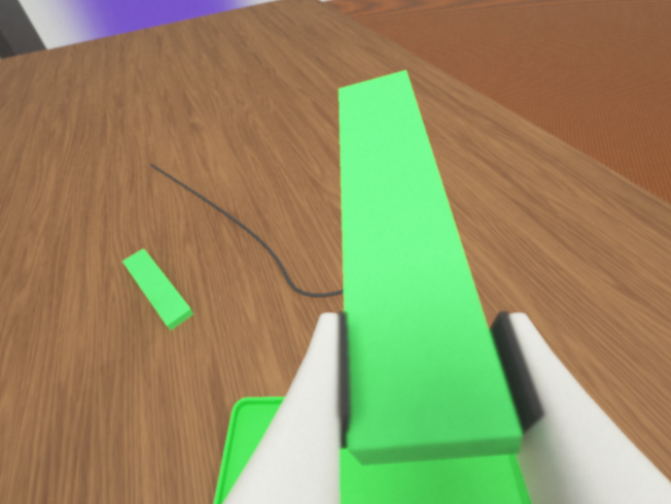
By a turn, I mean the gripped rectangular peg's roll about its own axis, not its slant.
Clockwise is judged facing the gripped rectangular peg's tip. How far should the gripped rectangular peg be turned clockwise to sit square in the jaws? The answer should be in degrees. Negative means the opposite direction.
-17

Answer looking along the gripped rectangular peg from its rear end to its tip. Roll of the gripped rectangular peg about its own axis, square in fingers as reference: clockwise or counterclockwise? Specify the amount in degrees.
Counterclockwise, 17°

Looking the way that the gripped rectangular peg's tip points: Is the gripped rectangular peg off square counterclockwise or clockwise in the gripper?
Counterclockwise

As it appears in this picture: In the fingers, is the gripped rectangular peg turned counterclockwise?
Yes
